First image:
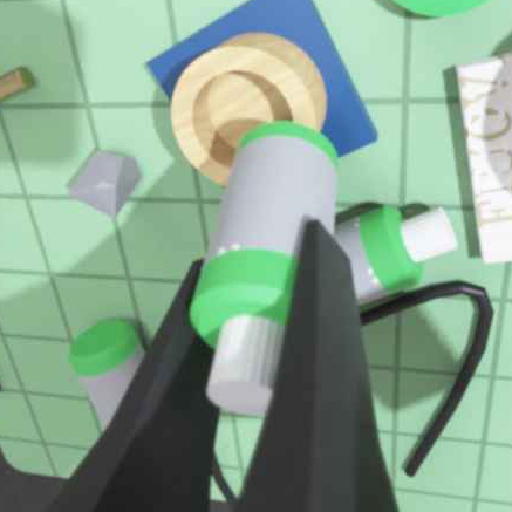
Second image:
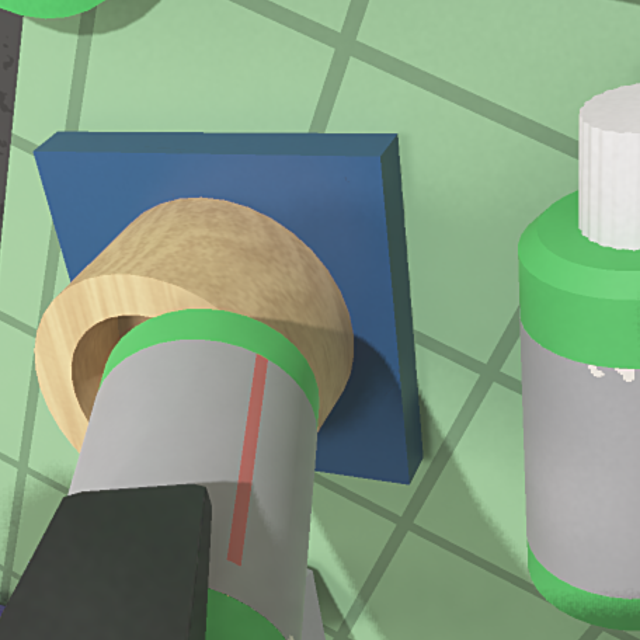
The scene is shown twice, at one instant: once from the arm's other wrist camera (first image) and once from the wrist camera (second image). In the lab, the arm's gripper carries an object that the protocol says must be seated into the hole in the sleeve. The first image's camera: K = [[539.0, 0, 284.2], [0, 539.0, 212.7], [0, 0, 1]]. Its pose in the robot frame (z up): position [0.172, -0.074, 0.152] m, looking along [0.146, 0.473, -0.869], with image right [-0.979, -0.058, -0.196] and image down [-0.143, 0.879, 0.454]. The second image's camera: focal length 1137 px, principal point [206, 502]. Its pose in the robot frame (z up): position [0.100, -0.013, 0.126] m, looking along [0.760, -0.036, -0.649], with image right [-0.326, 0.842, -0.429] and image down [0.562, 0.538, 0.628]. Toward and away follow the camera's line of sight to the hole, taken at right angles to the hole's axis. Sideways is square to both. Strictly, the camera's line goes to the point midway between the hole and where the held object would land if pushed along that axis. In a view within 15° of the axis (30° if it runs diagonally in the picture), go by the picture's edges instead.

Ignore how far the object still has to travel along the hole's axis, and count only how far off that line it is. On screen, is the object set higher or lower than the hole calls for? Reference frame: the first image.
lower
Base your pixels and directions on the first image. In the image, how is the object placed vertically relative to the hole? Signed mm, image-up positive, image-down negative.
-6 mm
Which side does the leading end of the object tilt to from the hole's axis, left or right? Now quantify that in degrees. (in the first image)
4° left
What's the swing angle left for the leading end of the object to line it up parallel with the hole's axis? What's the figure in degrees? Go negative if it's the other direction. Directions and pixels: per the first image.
-4
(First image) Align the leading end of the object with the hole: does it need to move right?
No
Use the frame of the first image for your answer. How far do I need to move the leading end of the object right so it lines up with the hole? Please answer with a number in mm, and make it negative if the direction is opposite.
-13
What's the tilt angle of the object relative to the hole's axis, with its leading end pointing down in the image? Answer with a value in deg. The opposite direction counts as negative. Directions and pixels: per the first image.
-18
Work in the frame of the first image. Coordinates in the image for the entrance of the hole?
[242, 123]
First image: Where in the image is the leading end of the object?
[287, 158]
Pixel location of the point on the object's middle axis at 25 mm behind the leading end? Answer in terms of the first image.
[273, 233]
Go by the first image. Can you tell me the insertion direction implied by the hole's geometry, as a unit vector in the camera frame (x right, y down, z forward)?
[0.20, -0.45, 0.87]
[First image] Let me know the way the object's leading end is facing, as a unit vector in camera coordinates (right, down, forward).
[0.12, -0.71, 0.69]
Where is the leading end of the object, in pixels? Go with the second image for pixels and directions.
[212, 386]
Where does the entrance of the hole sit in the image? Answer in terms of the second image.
[161, 404]
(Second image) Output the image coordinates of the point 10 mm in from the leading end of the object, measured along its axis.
[201, 445]
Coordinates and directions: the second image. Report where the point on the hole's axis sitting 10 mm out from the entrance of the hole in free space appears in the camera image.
[124, 451]
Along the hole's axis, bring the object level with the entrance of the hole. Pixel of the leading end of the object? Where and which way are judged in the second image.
[232, 360]
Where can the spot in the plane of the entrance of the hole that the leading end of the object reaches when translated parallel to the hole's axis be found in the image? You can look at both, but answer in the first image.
[291, 149]
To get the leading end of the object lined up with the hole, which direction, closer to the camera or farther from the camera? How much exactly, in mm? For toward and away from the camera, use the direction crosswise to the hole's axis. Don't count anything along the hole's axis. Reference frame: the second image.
14 mm farther
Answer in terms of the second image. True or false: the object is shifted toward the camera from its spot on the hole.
True
